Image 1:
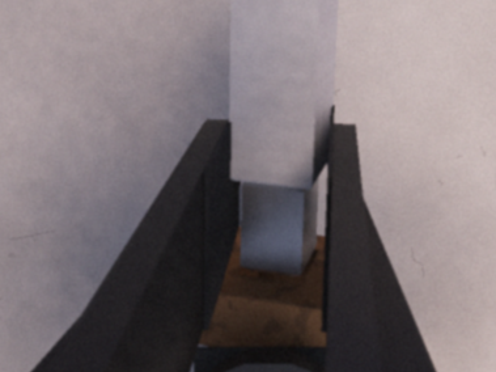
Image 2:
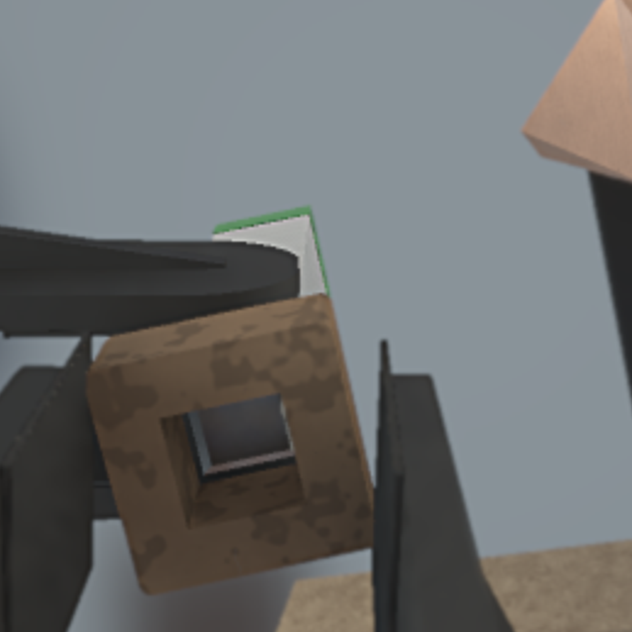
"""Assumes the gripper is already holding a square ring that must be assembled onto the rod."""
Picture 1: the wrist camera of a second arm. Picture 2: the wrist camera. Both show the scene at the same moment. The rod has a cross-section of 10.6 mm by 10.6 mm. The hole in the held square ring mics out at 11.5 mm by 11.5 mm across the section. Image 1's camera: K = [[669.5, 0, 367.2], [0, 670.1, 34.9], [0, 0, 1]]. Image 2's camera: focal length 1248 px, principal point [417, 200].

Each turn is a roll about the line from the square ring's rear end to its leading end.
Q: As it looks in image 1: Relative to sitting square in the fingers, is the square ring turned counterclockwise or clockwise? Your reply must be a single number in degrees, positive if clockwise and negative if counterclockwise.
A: +14

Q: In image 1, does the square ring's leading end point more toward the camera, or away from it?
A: toward

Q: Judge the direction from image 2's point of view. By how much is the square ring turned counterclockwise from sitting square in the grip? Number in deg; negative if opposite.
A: +14

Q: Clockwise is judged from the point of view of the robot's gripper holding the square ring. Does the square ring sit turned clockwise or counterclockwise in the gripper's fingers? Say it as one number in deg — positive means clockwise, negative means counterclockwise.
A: -14
